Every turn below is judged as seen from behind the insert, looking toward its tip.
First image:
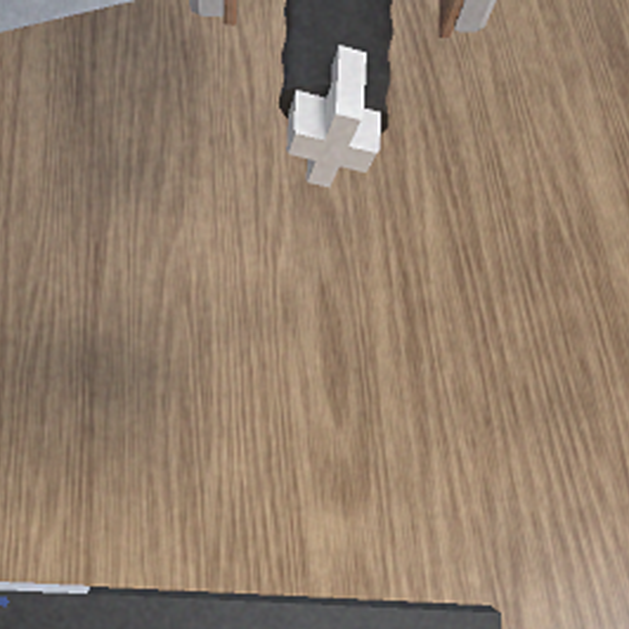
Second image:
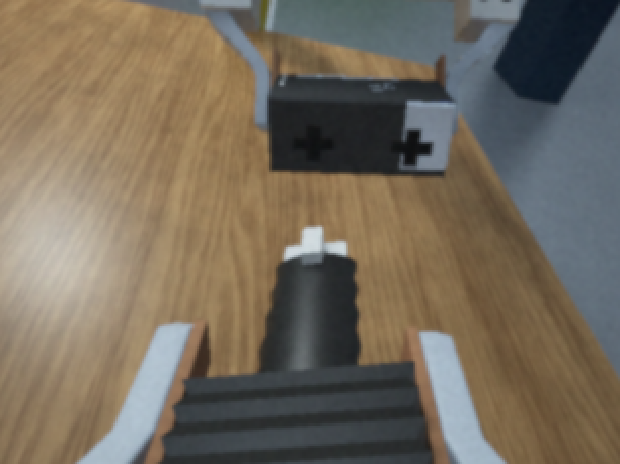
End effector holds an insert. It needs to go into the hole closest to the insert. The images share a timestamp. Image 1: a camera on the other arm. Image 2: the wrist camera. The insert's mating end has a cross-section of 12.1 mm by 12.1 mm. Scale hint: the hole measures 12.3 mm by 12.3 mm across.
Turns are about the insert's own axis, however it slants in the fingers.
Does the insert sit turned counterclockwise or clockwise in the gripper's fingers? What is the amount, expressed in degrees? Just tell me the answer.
11 deg counterclockwise
